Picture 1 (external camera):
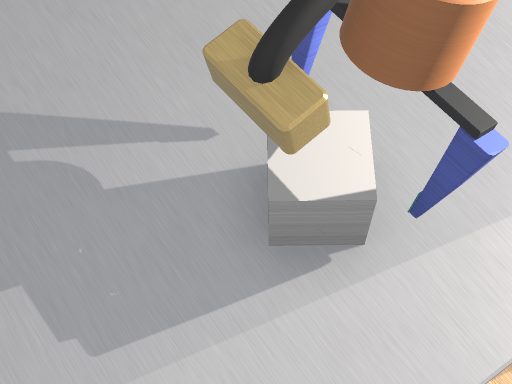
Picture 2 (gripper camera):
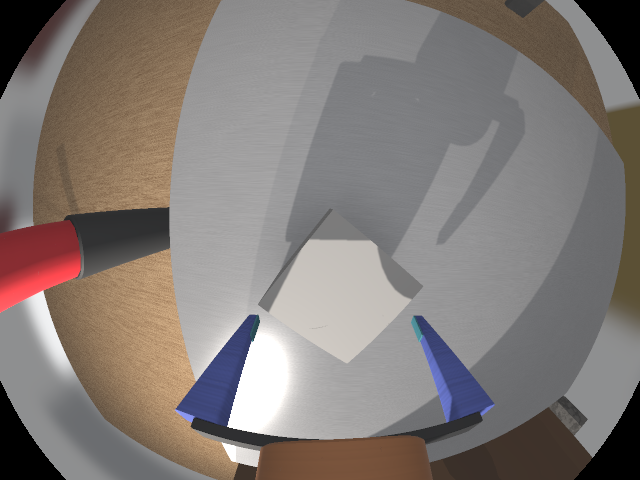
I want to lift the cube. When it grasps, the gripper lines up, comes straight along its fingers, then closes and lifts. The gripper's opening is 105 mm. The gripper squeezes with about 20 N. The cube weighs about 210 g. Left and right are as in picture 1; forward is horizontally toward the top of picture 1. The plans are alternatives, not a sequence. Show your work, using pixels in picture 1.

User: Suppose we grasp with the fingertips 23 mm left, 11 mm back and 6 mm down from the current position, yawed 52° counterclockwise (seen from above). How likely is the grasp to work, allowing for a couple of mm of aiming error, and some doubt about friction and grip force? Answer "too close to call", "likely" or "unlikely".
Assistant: Open fingertips: (233, 171) and (400, 170)
Their height above the table: 28 mm
Way in: clear.
The fingers overlap it by 35 mm from their tips.
Width at the pads: 60 mm
Once gripped, the pads press on it head-on.
Weight: about 210 g
Center of mass: (317, 180)
The pads can hold that.
Answer: likely

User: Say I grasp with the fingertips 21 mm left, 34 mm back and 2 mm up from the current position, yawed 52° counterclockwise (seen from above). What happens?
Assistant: Open fingertips: (235, 198) and (408, 196)
Their height above the table: 35 mm
Way in: clear.
The fingers overlap it by 28 mm from their tips.
Width at the pads: 61 mm
Once gripped, the pads press on it head-on.
Weight: about 210 g
Center of mass: (317, 180)
The pads can hold that.
Answer: It's held firmly, and lifts cleanly.
